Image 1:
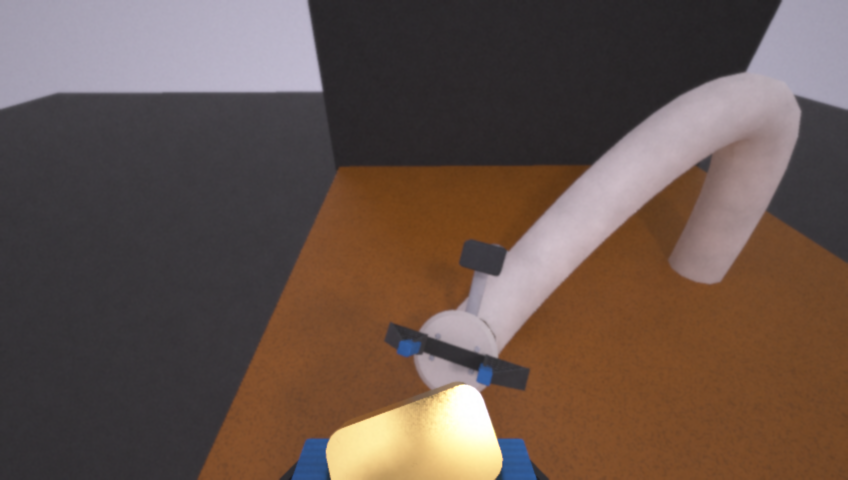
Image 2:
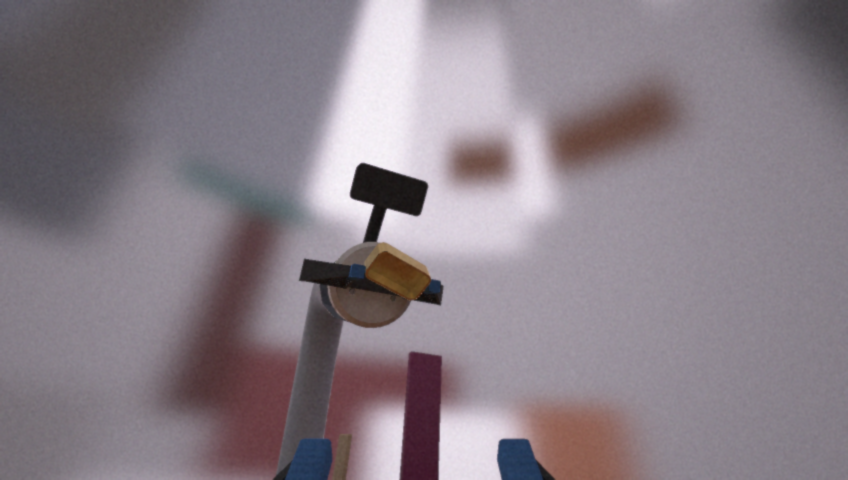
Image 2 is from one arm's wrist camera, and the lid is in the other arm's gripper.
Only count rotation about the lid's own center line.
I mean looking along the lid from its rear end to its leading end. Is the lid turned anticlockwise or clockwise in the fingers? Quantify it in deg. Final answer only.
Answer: 19 degrees anticlockwise
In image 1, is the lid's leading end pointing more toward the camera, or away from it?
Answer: away
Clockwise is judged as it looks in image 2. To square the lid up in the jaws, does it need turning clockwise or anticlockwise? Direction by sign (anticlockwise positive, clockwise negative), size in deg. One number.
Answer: 19
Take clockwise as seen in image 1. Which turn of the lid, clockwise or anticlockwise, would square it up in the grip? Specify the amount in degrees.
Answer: 19 degrees clockwise
